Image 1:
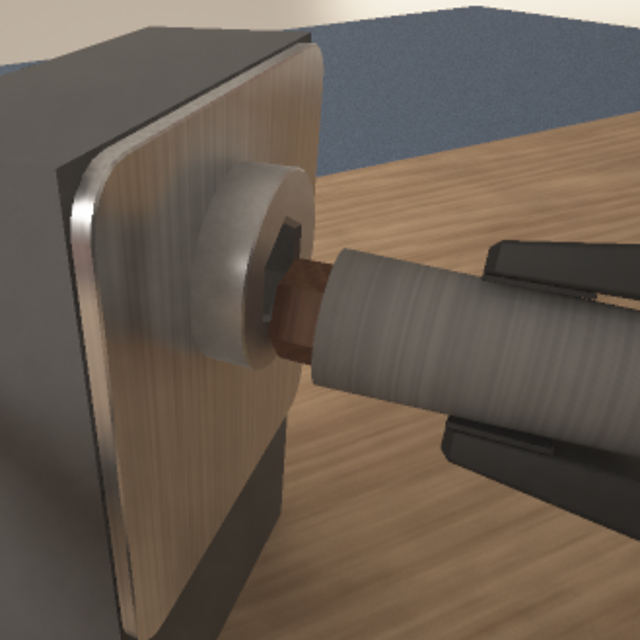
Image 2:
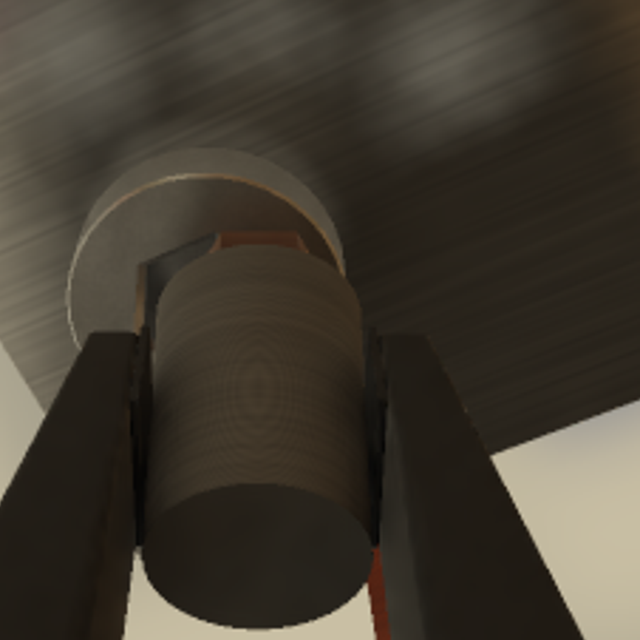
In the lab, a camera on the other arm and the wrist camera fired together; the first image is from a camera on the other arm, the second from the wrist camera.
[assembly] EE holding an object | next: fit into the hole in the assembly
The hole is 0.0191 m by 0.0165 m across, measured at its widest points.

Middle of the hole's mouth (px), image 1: (283, 271)
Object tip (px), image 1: (285, 307)
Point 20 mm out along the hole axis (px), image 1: (398, 294)
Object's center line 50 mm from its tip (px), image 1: (598, 376)
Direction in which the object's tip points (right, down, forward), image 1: [-0.88, -0.22, 0.43]
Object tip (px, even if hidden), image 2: (259, 288)
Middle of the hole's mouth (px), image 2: (207, 308)
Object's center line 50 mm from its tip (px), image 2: (257, 512)
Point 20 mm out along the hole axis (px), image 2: (201, 385)
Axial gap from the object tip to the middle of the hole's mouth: 1 mm
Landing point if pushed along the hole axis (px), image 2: (259, 285)
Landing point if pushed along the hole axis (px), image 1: (281, 306)
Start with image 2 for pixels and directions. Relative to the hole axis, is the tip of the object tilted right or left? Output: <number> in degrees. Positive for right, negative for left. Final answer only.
0
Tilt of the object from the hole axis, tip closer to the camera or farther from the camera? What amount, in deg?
0 deg
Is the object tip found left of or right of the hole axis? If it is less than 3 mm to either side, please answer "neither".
Right
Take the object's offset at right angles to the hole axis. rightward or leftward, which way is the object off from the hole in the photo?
rightward
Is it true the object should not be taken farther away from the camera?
No
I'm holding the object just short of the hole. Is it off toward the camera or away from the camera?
It's off toward the camera.
